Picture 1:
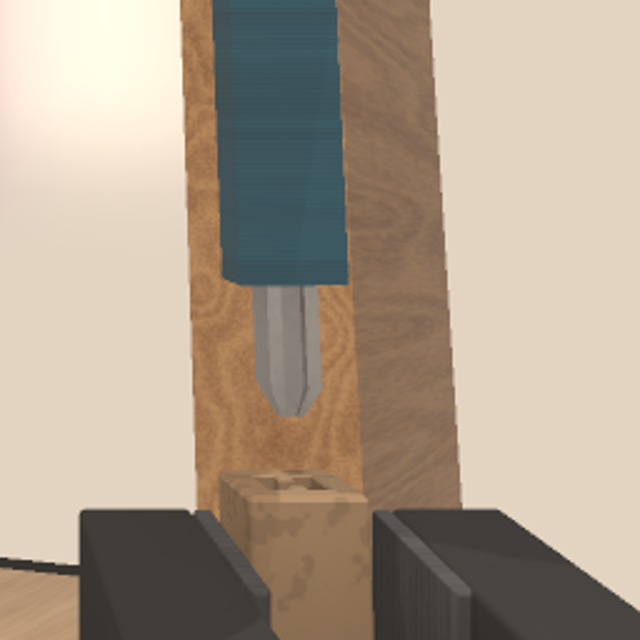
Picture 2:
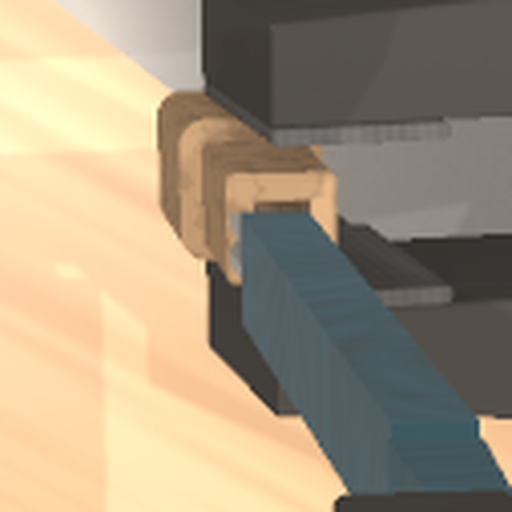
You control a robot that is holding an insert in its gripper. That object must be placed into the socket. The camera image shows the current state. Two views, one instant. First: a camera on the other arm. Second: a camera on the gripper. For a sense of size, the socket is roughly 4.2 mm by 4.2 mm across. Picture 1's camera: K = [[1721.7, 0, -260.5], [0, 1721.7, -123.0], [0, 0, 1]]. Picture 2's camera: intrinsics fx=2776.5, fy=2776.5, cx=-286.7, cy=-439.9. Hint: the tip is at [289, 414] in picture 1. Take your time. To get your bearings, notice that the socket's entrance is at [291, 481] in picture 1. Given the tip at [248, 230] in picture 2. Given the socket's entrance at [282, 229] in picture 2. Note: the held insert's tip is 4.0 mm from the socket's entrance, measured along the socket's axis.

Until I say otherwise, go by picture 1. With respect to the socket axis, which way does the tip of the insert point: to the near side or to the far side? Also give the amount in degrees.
0 degrees

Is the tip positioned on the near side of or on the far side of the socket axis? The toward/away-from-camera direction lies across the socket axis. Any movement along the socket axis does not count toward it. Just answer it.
Far side

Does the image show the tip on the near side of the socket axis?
No

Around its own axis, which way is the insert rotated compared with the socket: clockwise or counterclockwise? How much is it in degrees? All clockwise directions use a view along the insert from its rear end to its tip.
0 degrees

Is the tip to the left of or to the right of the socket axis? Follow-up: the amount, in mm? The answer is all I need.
Right, 0.1 mm

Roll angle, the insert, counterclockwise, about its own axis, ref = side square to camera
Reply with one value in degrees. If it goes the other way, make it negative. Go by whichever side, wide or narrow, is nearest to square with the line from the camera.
17

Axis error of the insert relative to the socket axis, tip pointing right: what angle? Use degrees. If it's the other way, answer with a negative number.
0

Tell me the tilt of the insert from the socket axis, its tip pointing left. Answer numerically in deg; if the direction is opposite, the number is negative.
0
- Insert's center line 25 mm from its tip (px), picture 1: [275, 70]
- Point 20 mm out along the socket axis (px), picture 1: [281, 195]
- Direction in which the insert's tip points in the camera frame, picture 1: [0.01, 0.99, -0.11]
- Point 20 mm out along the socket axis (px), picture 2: [344, 307]
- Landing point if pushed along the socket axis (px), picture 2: [238, 216]
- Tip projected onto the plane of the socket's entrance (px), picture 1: [291, 471]
